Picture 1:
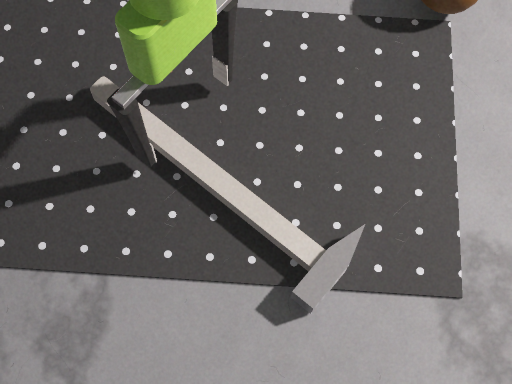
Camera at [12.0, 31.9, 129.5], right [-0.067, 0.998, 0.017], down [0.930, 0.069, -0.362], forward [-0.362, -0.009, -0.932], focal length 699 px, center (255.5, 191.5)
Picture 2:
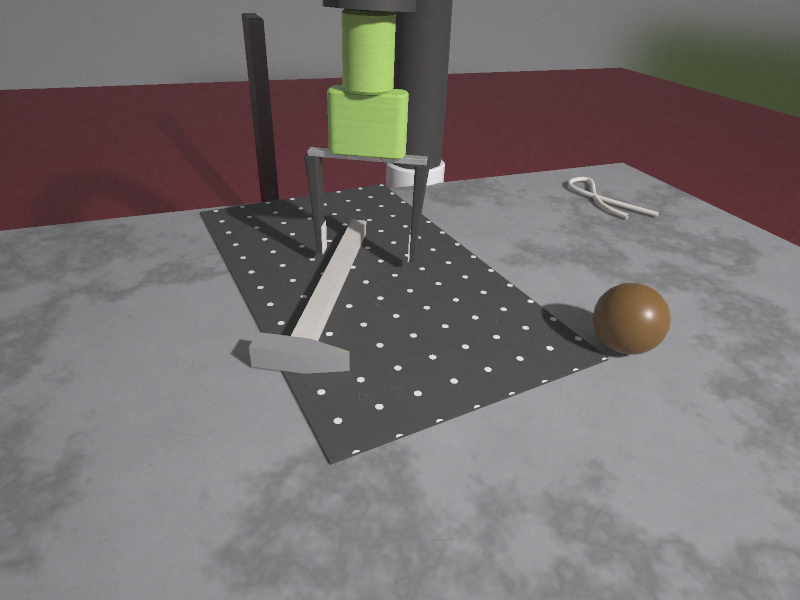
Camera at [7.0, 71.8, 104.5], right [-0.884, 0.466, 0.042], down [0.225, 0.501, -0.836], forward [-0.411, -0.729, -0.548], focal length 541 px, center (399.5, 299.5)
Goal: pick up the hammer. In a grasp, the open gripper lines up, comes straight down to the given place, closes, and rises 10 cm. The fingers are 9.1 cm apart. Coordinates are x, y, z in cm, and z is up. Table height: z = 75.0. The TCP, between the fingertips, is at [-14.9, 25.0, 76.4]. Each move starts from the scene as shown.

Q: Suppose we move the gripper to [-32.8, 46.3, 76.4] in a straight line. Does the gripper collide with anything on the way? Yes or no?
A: Yes

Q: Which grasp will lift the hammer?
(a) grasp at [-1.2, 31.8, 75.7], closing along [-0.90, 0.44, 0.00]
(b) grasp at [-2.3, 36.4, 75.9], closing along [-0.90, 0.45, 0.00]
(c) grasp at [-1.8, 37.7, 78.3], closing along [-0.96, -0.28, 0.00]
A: (b)

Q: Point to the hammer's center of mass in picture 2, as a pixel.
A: [300, 338]

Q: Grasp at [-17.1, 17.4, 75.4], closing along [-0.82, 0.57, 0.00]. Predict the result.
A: It swings in the fingers, since they grip too far from its center of mass.

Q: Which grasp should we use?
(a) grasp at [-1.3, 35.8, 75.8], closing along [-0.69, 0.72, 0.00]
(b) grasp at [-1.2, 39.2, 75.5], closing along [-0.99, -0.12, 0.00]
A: (b)

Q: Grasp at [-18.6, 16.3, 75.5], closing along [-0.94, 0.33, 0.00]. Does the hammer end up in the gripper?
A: No.

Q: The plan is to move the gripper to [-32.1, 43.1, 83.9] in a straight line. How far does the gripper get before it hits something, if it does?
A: All the way

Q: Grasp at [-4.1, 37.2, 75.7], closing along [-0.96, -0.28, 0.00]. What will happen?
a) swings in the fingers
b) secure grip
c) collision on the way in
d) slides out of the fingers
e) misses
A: b
